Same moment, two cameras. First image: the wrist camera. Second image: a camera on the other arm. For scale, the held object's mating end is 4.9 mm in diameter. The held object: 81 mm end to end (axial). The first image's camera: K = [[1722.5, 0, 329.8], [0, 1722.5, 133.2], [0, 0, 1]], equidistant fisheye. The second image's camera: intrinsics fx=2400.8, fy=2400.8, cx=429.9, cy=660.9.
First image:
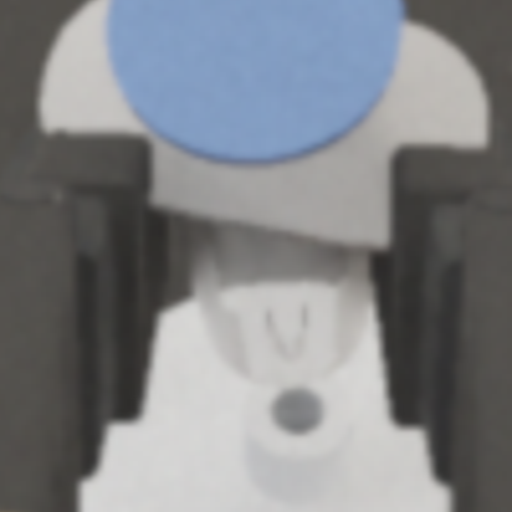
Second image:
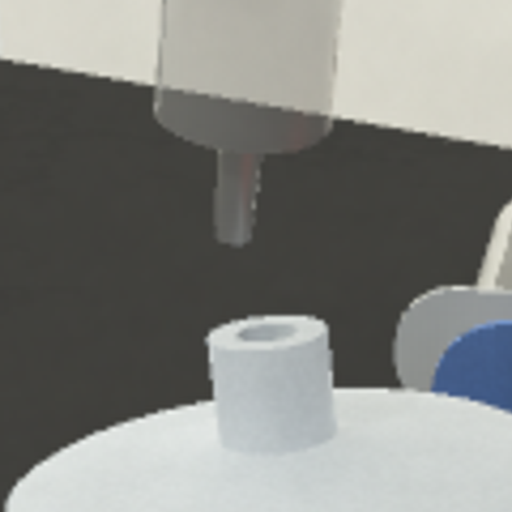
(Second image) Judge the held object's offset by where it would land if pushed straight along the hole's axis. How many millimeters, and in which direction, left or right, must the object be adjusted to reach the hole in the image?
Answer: 2.6 mm, right
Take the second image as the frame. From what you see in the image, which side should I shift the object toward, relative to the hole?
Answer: The right
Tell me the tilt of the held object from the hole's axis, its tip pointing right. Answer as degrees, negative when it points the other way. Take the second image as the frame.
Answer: -10
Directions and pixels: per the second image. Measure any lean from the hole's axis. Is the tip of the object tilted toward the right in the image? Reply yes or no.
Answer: no
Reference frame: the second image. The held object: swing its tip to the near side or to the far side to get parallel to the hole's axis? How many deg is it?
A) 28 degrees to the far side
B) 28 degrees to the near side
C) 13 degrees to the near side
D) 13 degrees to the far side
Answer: C
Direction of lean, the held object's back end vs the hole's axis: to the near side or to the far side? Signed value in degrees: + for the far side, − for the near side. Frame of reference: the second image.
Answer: -13
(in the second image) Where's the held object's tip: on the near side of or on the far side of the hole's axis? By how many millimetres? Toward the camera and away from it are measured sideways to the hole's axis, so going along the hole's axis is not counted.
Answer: 0.6 mm to the far side
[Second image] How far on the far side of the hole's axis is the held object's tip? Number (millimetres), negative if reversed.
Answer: +0.6
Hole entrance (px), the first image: (297, 410)
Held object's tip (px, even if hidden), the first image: (290, 345)
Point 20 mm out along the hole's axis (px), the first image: (302, 319)
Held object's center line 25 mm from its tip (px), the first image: (281, 274)
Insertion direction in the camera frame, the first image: [-0.04, 0.65, 0.76]
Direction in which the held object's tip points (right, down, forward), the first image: [0.01, 0.41, 0.91]
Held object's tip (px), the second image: (233, 236)
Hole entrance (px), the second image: (267, 332)
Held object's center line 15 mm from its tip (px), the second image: (243, 107)
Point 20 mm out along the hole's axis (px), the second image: (247, 153)
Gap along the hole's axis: 11.0 mm
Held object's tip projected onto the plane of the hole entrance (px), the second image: (243, 333)
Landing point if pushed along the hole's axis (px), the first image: (288, 393)
